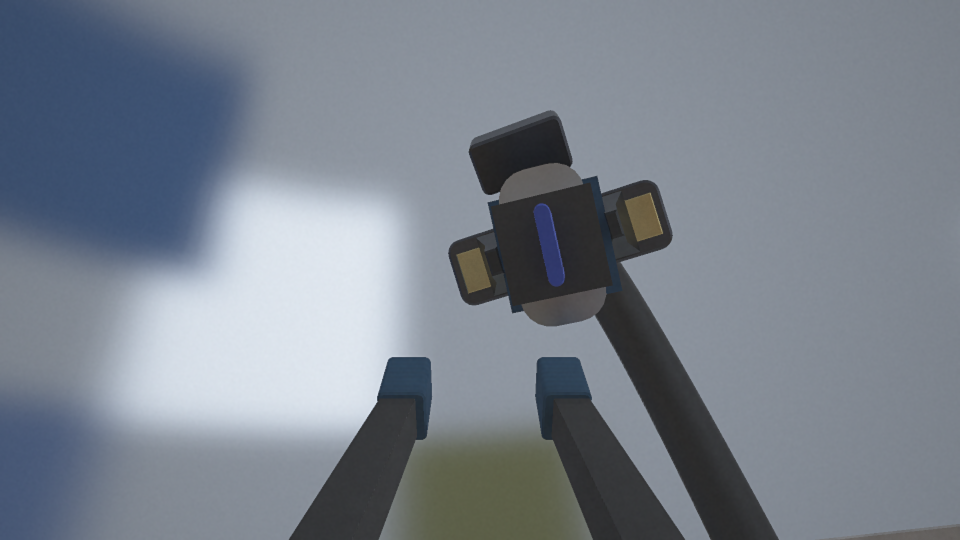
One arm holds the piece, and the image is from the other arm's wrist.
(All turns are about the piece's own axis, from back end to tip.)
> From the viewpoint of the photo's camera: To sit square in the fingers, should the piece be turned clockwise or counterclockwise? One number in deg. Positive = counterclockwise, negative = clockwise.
4.8
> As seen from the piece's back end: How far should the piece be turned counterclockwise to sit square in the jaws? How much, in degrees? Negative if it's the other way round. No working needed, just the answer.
-4.8
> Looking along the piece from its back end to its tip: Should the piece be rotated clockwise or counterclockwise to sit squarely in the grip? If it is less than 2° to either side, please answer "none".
clockwise
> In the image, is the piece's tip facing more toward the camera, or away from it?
toward
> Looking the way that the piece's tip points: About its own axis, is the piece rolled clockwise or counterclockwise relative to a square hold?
counterclockwise
